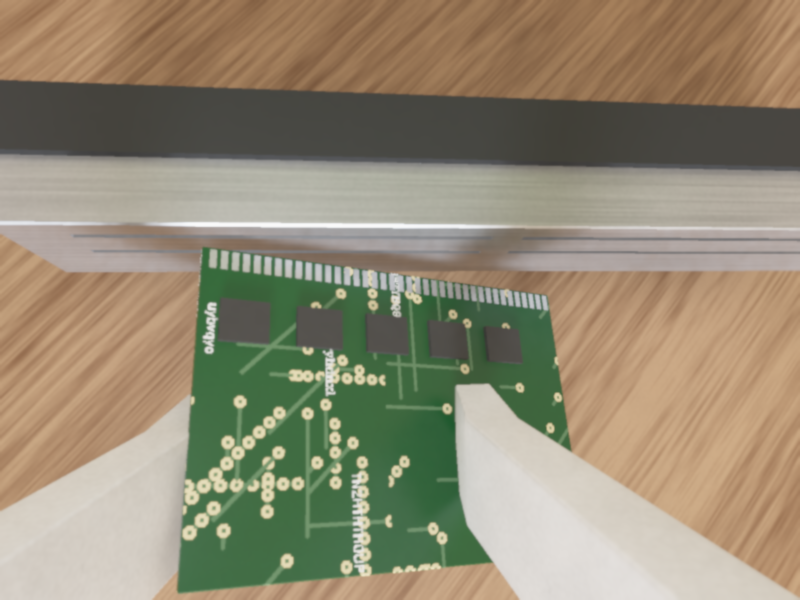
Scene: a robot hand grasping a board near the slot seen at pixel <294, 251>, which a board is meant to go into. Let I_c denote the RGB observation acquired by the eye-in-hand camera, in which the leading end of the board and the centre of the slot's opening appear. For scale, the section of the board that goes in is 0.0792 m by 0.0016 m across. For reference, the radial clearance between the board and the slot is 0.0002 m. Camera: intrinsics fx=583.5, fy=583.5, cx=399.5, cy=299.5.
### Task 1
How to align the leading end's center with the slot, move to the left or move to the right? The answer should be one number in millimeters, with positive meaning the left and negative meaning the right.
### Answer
21.4

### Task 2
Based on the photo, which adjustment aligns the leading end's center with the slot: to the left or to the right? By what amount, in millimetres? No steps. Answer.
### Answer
left, 21.4 mm

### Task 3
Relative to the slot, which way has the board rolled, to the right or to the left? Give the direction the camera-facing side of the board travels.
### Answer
right

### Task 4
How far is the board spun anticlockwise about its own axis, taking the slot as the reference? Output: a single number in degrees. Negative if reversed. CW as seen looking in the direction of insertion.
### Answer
-19

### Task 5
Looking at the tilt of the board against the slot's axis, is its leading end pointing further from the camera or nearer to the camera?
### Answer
further

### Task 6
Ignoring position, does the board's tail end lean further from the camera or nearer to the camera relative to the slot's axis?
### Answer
nearer

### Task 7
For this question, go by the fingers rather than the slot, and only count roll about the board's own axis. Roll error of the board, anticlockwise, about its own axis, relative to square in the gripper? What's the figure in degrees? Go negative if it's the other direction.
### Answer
-25
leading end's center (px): (396, 275)
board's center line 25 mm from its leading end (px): (403, 391)
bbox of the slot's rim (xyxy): [97, 249, 475, 253]
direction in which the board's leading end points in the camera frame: [-0.05, -0.93, 0.35]
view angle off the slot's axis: 73°
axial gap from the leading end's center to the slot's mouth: 4.9 mm
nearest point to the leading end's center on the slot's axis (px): (294, 274)
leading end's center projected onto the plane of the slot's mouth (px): (396, 252)
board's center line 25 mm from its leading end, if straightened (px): (400, 394)
